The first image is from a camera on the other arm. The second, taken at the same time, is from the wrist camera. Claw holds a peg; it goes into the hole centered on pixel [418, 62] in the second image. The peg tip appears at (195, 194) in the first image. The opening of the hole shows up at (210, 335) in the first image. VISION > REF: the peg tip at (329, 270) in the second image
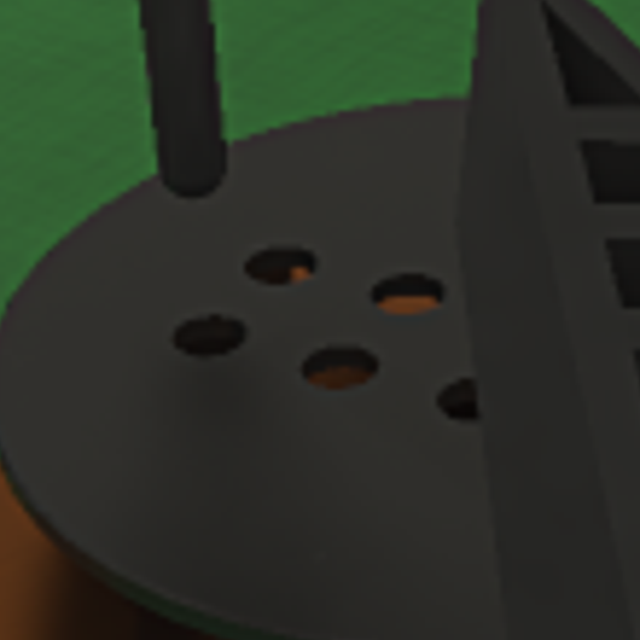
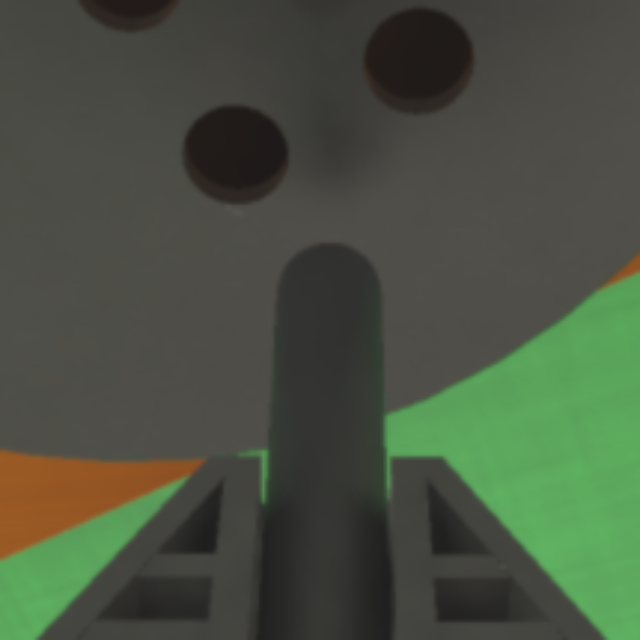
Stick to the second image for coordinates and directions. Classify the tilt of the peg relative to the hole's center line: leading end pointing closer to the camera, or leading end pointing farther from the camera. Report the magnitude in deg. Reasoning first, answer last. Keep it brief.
If it were straight, the peg would be seen about 28° from end-on
It's seen about 29° from end-on
Its rear end leans 29 - 28 = 1° farther from the camera, so its leading end points closer to the camera
Final answer: closer, 1 degree
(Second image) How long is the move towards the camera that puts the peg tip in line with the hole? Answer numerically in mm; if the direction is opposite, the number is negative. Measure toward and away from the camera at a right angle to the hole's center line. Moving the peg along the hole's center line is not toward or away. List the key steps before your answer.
The second image: leading end at (329, 270), hole at (418, 62)
The first image: leading end at (195, 194), hole at (210, 335)
Let g be the gap along the axis, d the offset away from the second image's camera, and s the offset to the right in the second image
s ≈ -6.6 mm
In the second image it looks 13.5 mm out along the axis: 0.38 g + 0.92 d + 0.06 s = 13.5
In the first image it looks 14.7 mm out along the axis: 0.85 g + 0.46 d - 0.27 s = 14.7
Solving: g = 9.0 mm, d = 11.4 mm
Final answer: 11.4
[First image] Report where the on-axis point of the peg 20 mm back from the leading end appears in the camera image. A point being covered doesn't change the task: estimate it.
(176, 20)
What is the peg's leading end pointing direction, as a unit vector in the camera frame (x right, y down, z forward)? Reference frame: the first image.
[0.12, 0.86, 0.49]
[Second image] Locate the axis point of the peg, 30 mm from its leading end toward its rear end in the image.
(325, 519)
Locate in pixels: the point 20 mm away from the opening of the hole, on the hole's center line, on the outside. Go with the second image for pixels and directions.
(428, 188)
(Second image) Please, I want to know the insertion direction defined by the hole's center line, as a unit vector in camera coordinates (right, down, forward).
[0.02, -0.64, 0.77]
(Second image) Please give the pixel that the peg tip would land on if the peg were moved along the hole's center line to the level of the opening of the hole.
(330, 211)
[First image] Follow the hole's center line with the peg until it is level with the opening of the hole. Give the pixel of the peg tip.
(203, 270)
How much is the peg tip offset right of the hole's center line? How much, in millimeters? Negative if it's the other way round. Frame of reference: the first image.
0.0
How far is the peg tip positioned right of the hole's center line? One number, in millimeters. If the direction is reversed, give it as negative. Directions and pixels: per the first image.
0.0
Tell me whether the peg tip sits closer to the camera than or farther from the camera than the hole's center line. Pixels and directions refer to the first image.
farther
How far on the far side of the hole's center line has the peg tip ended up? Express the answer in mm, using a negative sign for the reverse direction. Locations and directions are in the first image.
13.1
